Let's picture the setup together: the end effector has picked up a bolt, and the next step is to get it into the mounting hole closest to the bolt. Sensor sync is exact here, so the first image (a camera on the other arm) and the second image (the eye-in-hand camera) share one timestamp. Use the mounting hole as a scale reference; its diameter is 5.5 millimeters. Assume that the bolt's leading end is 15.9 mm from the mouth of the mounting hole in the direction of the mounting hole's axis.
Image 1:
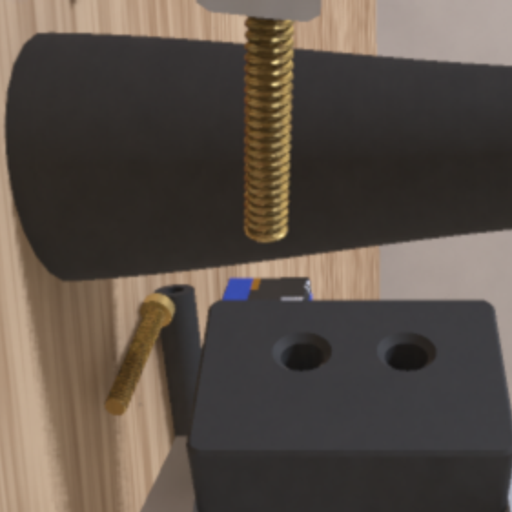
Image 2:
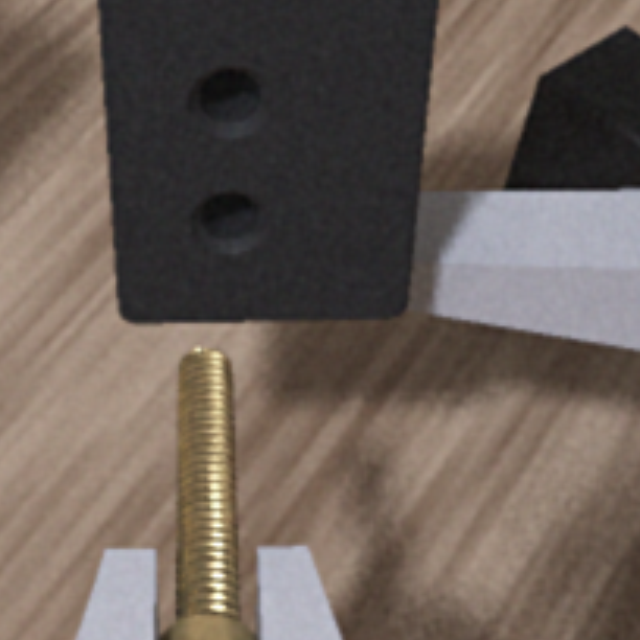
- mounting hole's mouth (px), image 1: (302, 351)
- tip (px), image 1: (265, 231)
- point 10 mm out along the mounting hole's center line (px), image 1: (299, 286)
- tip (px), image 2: (205, 367)
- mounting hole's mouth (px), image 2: (230, 223)
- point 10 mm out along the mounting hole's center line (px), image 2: (232, 292)
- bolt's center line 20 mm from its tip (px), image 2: (206, 521)
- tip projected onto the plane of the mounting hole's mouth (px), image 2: (203, 254)
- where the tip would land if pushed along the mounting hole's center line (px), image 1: (273, 338)
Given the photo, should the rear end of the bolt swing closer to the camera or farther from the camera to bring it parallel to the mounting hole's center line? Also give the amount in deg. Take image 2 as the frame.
4 degrees farther
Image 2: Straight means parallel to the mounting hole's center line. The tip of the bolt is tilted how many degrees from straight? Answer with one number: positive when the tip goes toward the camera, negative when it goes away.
-4°
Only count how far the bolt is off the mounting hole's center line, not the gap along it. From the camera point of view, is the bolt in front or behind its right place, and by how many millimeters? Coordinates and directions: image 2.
Behind, 3.6 mm
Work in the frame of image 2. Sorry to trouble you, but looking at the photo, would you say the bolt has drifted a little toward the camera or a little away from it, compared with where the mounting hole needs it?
away
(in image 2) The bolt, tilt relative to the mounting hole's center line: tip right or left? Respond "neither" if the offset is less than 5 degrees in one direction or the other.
neither
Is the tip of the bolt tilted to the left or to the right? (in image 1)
The tip is tilted to the left.
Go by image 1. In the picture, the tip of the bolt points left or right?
left
